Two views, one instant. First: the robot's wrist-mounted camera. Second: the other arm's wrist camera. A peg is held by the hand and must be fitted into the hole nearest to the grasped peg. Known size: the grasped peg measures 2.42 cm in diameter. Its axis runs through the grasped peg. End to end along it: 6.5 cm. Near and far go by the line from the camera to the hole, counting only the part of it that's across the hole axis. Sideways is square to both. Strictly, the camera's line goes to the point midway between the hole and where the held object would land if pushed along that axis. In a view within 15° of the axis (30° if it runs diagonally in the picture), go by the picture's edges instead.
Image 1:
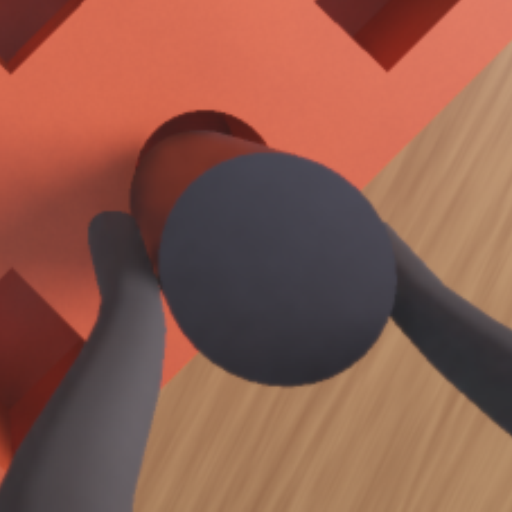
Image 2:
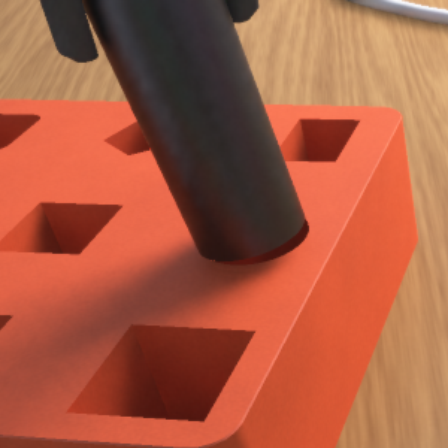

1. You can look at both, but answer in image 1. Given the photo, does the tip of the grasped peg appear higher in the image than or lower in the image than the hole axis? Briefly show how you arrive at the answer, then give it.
Leading end at (202, 202), hole at (206, 180)
Gap along the axis ≈ 2.9 mm
Pushed straight in, it lands at (198, 198)
Its miss has a component of 17.9 px toward the bottom of the picture
Scale that way ≈ 5.83 px/mm
Offset = 17.9 / 5.83 = 3.1 mm
Answer: Lower
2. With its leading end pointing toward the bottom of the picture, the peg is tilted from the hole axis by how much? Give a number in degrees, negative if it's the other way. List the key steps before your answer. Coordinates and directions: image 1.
Leading end at (202, 202)
50 mm back along its center line: (251, 246)
If it were straight, that would be at (292, 290)
The difference has a component of 42.7 px toward the top of the picture
At about 8.38 px/mm, that's 42.7 / 8.38 = 5.1 mm
Its tail end leans asin(5.1 / 50) = 6° that way, so its leading end points toward the bottom of the picture
Answer: 6
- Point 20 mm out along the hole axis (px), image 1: (235, 205)
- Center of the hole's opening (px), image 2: (254, 234)
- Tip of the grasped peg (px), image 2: (251, 231)
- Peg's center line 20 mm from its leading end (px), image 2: (215, 146)
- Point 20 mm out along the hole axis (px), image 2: (231, 151)
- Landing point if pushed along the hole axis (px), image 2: (254, 242)
